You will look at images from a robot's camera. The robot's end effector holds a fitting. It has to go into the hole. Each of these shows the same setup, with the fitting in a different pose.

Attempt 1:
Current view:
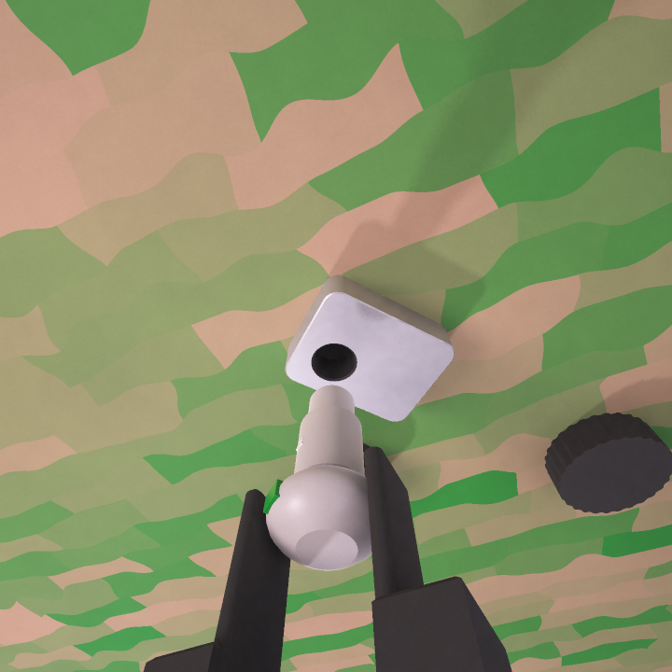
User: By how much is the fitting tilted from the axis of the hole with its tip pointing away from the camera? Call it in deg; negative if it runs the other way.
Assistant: 3
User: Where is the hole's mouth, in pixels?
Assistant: (334, 362)
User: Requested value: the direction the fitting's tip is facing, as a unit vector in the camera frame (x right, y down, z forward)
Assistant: [0.01, -0.47, 0.88]
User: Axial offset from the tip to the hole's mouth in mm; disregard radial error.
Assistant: 19.1 mm

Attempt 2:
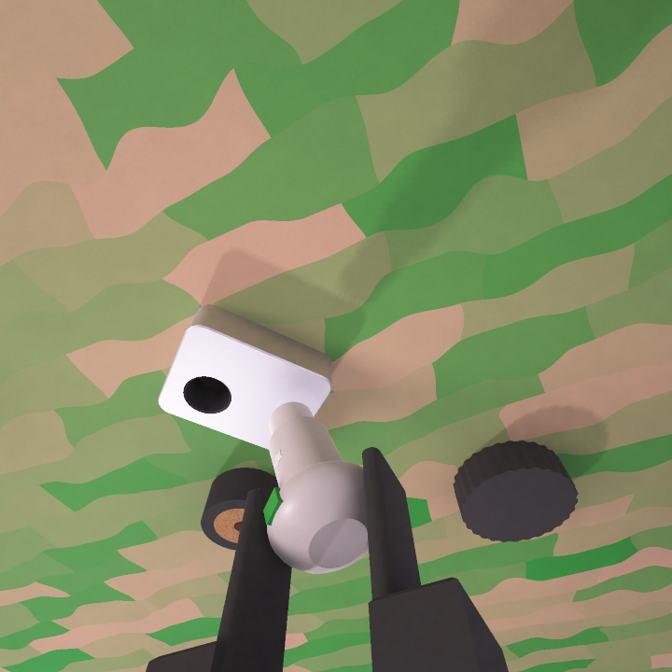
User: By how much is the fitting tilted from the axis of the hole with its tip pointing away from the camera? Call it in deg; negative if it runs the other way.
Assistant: 15
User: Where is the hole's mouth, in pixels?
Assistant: (207, 395)
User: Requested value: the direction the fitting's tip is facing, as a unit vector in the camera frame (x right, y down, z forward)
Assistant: [-0.29, -0.33, 0.90]
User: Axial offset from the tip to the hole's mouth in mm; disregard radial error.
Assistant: 10.7 mm

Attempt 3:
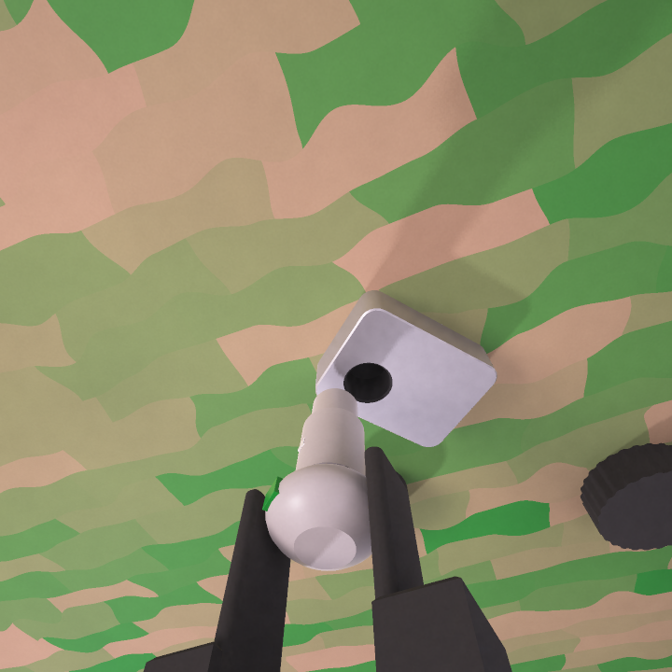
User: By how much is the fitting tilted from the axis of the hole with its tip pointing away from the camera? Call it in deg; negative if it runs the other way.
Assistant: 3
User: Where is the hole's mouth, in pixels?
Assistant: (368, 383)
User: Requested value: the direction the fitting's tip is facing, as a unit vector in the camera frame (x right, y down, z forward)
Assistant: [0.04, -0.44, 0.90]
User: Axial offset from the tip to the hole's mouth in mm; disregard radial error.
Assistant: 8.1 mm

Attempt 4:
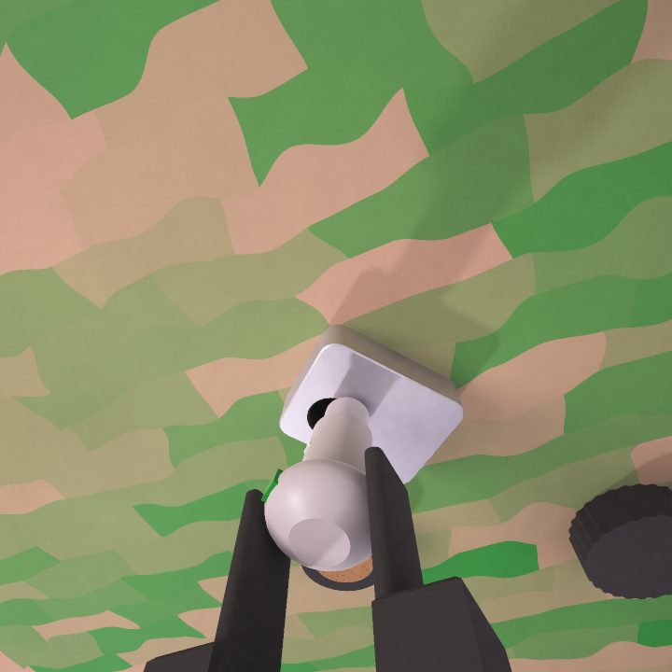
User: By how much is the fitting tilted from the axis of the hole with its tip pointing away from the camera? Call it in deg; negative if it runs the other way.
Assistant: 5
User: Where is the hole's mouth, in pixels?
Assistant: (331, 418)
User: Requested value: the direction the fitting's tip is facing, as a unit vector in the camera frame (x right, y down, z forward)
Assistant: [0.14, -0.35, 0.93]
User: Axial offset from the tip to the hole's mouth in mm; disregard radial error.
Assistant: 1.0 mm

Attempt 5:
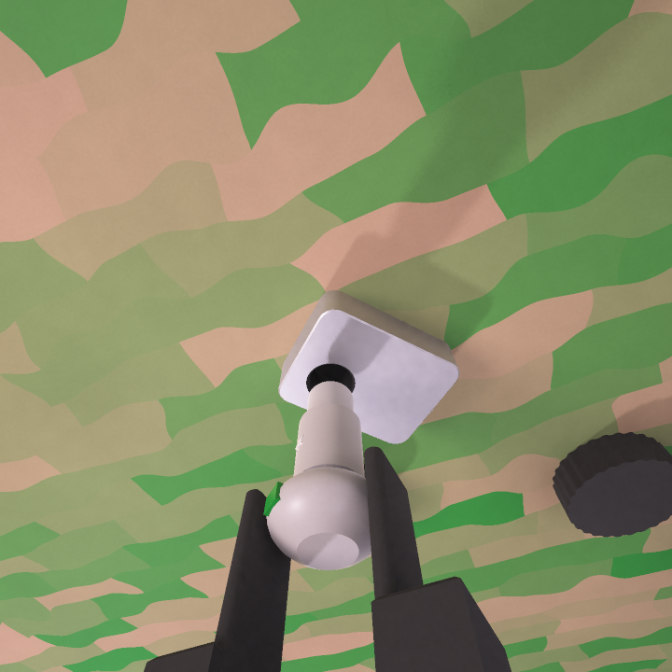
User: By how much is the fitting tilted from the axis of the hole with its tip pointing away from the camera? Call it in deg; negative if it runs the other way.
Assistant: 0
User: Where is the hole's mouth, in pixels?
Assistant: (330, 383)
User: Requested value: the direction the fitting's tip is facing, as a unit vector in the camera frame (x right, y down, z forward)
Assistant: [0.00, -0.51, 0.86]
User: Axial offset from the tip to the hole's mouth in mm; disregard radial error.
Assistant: 7.6 mm

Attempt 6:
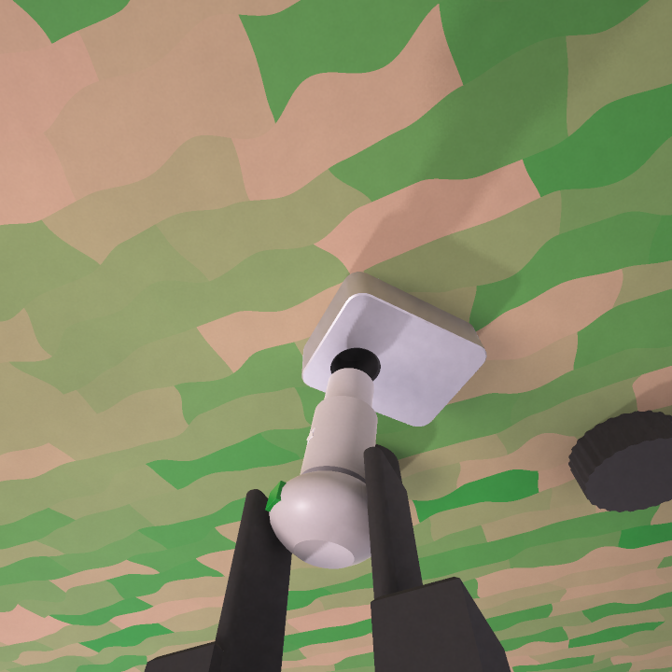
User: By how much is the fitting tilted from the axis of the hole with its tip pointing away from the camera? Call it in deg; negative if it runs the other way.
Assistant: -5
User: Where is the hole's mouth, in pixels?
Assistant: (355, 368)
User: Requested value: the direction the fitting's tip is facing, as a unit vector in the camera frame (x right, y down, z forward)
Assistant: [0.14, -0.63, 0.76]
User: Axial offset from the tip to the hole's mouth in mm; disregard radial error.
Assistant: 8.2 mm

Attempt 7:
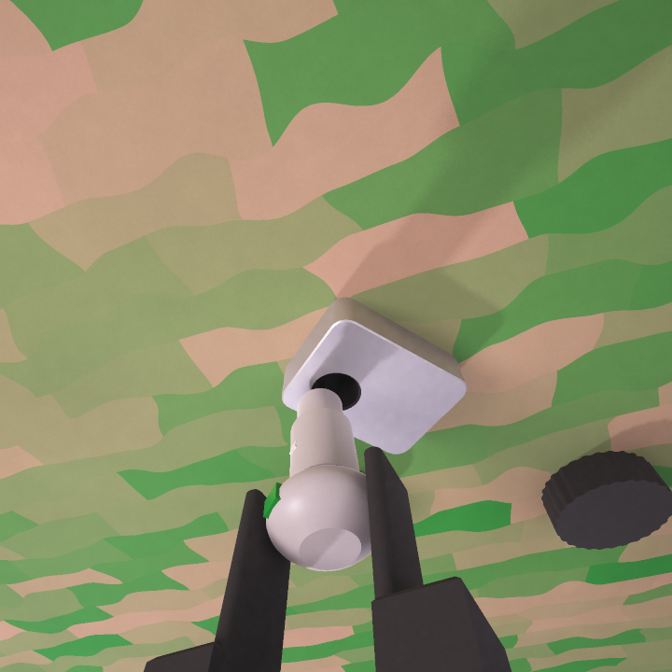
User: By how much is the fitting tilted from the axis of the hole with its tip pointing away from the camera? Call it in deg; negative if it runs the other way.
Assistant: 6
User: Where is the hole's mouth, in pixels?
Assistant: (336, 392)
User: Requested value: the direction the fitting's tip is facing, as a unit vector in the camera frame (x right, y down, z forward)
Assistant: [-0.08, -0.45, 0.89]
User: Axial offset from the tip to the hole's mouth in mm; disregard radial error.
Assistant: 3.5 mm

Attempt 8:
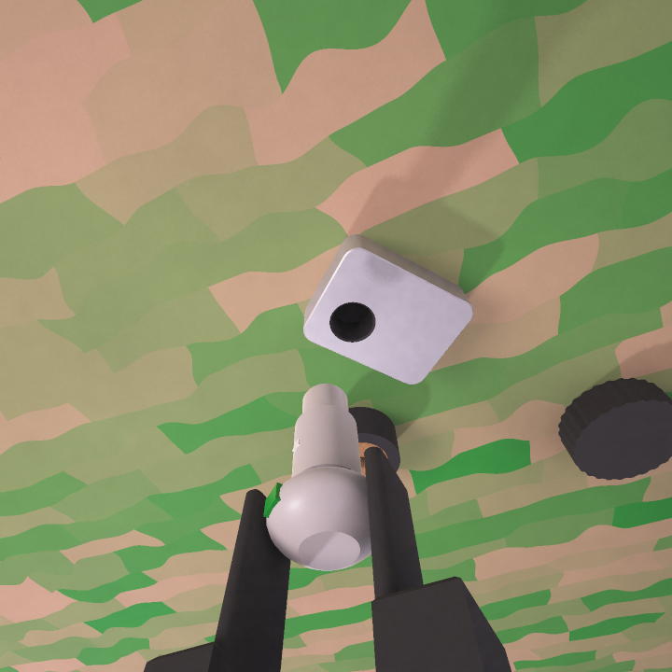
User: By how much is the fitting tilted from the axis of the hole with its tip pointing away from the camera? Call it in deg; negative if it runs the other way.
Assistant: 2
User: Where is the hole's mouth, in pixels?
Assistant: (352, 322)
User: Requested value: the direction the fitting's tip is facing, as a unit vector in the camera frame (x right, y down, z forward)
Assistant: [-0.04, -0.49, 0.87]
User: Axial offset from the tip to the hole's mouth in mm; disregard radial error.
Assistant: 26.1 mm
